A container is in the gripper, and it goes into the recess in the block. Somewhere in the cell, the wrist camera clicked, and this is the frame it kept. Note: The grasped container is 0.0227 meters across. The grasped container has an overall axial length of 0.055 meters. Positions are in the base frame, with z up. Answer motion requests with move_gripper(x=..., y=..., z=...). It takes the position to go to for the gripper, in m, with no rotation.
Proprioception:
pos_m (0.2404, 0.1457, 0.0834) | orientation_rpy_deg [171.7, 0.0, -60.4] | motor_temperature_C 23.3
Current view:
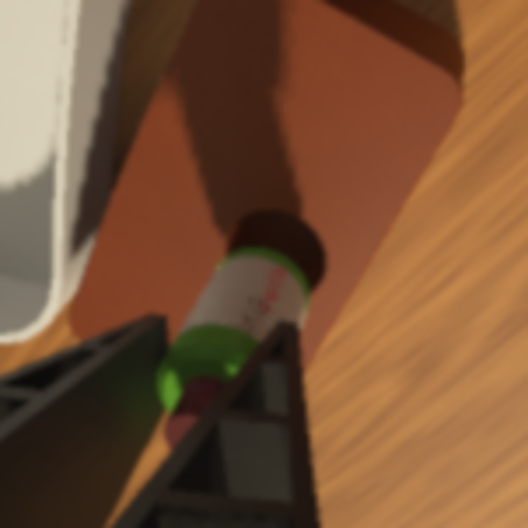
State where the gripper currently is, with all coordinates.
(0.2404, 0.1457, 0.0834)
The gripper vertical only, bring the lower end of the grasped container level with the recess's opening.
move_gripper(x=0.2404, y=0.1457, z=0.0727)
